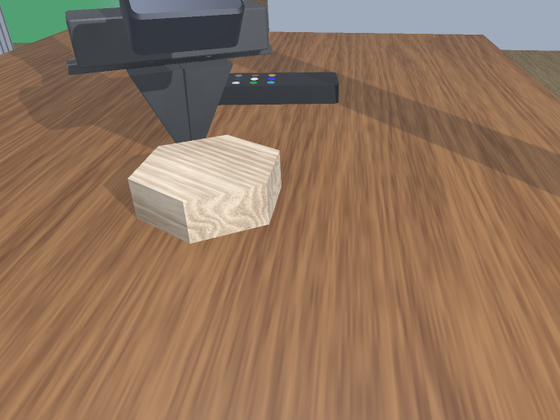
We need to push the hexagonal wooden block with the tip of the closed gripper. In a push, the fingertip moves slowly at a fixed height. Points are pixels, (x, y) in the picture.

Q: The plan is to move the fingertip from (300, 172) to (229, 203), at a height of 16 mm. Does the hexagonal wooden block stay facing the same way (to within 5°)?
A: No
